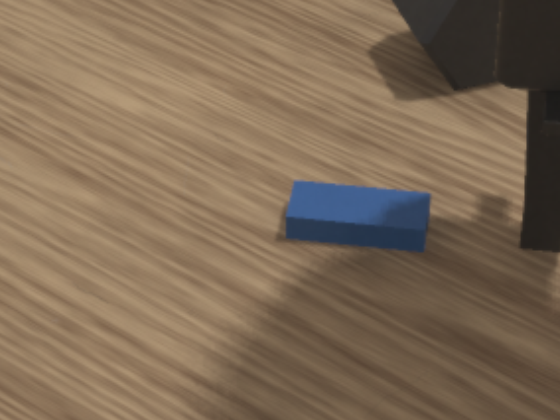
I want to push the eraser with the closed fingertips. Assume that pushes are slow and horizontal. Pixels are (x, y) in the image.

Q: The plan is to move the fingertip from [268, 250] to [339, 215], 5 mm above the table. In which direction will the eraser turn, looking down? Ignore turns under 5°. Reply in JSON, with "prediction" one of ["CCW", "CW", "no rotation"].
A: {"prediction": "CW"}
